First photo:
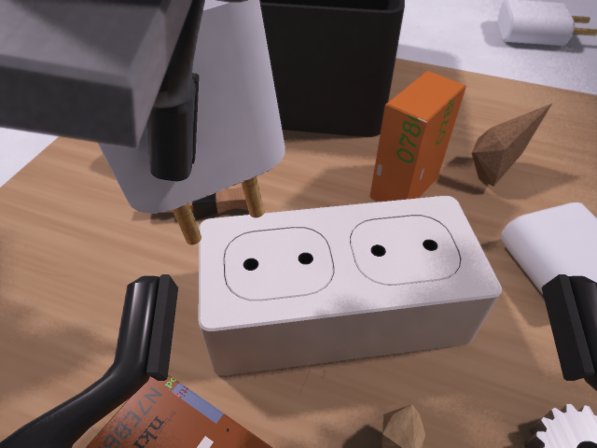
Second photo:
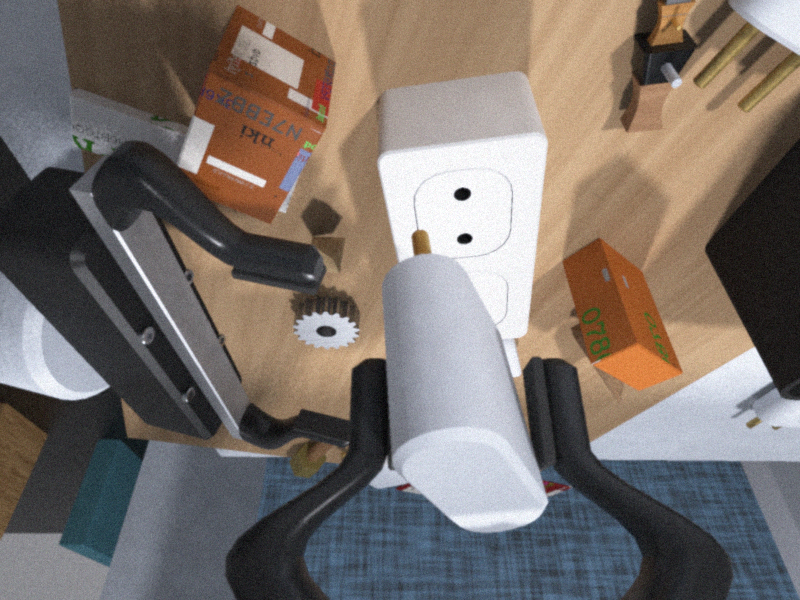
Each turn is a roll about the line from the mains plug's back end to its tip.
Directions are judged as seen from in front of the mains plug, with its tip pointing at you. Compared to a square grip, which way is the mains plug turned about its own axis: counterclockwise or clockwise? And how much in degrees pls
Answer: Clockwise, 27°
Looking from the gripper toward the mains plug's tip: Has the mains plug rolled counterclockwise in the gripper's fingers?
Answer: Yes
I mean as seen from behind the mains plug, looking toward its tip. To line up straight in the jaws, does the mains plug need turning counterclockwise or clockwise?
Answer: Clockwise
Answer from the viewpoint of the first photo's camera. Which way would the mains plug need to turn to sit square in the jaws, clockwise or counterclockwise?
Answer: Clockwise
